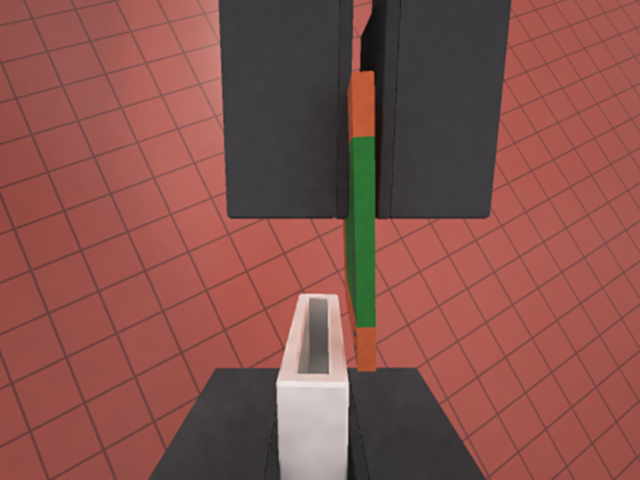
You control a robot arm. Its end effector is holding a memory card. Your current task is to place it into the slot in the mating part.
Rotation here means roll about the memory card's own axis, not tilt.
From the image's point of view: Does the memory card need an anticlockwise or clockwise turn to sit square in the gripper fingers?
anticlockwise
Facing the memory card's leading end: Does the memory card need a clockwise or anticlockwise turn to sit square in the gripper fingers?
clockwise
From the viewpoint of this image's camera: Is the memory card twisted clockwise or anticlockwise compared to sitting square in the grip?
clockwise
